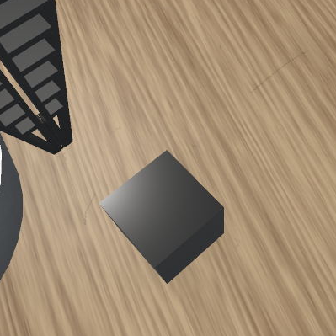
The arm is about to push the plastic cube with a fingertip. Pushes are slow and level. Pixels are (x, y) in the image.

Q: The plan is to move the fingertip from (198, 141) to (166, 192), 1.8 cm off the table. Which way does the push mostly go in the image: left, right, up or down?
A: down

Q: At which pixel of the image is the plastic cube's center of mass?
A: (167, 219)

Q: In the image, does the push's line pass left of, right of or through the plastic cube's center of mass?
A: Left of it

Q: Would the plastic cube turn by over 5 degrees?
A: Yes.
